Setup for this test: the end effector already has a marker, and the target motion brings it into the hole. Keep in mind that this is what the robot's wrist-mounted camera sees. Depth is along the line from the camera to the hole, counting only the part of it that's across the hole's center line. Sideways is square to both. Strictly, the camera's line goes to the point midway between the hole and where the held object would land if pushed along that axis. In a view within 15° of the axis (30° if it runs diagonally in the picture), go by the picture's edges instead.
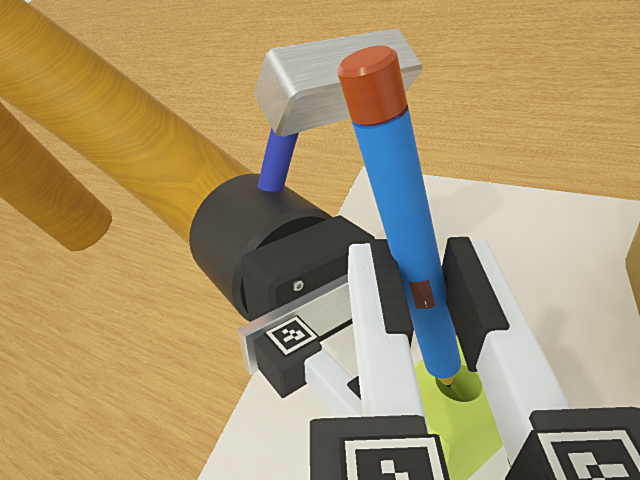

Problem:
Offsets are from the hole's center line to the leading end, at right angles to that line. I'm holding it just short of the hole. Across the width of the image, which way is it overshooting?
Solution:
To the left.
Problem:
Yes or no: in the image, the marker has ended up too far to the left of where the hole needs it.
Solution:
Yes
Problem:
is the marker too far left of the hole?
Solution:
yes
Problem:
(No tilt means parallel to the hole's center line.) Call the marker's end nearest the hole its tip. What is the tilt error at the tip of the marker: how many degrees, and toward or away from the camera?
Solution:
11.8° away from the camera
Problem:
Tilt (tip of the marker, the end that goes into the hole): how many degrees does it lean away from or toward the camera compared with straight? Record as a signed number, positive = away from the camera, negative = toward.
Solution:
11.8°
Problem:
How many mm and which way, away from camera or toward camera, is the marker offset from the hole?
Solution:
4.0 mm toward the camera.
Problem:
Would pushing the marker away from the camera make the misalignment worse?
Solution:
No
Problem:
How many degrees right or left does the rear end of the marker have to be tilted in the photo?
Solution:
14.6° right.
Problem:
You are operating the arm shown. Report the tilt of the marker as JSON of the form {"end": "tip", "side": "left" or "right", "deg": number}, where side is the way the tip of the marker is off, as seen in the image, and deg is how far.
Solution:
{"end": "tip", "side": "right", "deg": 14.6}
